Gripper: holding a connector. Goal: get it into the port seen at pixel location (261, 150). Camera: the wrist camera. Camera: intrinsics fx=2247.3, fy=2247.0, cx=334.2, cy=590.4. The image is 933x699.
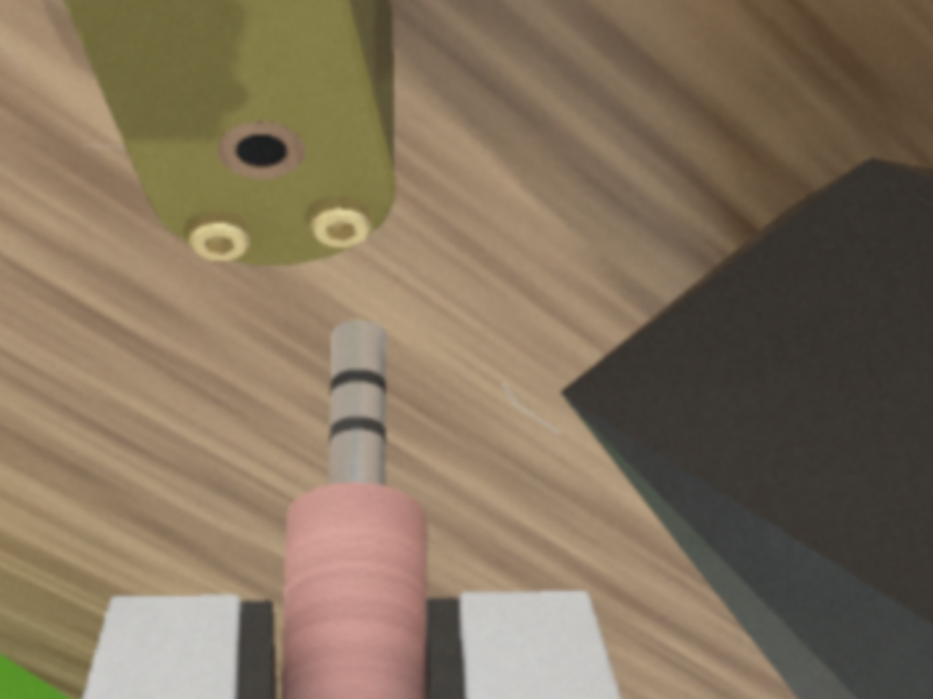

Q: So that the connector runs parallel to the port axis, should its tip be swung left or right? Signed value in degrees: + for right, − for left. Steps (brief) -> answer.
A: Tip at (359, 329)
20 mm back along its center line: (355, 605)
If it were straight, that would be at (359, 606)
The difference has a component of 4.2 px left
At about 16.79 px/mm, that's 4.2 / 16.79 = 0.3 mm
Its back end leans asin(0.3 / 20) = 1° that way, so its tip points right
Answer: -1

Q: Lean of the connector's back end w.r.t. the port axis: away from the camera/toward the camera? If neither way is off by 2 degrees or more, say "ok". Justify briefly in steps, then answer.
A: Tip at (359, 329)
20 mm back along its center line: (355, 605)
If it were straight, that would be at (359, 606)
The difference has a component of 0.0 px away from the camera
At about 7.91 px/mm, that's 0.0 / 7.91 = 0.0 mm
Its back end leans asin(0.0 / 20) = 0° that way
Answer: ok

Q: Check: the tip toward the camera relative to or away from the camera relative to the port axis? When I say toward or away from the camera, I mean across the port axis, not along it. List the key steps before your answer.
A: Tip at (359, 329), port at (261, 150)
Gap along the axis ≈ 18.4 mm
Pushed straight in, it lands at (358, 105)
Its miss has a component of 46.1 px toward the camera
Scale that way ≈ 9.58 px/mm
Offset = 46.1 / 9.58 = 4.8 mm
Answer: toward

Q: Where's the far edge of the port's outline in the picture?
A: (261, 167)

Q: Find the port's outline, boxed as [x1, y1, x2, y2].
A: [235, 132, 288, 167]

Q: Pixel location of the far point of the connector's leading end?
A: (358, 340)

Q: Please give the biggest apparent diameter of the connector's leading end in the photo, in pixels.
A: 38

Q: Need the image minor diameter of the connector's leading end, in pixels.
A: 22

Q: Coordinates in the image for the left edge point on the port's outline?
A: (234, 149)

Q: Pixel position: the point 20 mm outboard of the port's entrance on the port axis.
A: (255, 390)
